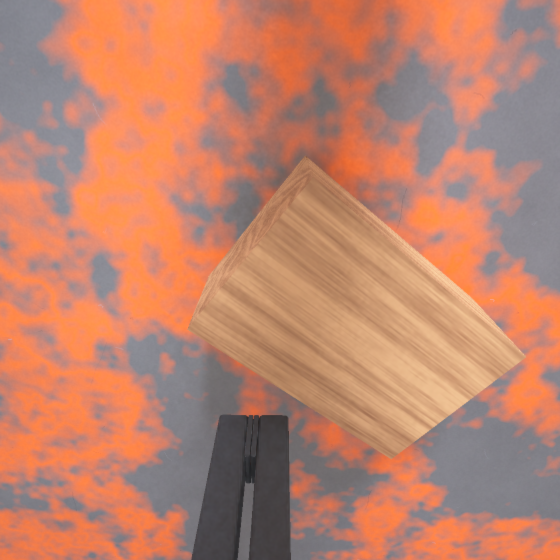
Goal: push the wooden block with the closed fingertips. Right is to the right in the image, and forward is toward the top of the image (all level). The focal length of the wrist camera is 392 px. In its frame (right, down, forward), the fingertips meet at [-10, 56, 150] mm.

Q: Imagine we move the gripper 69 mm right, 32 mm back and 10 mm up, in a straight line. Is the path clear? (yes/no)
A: yes
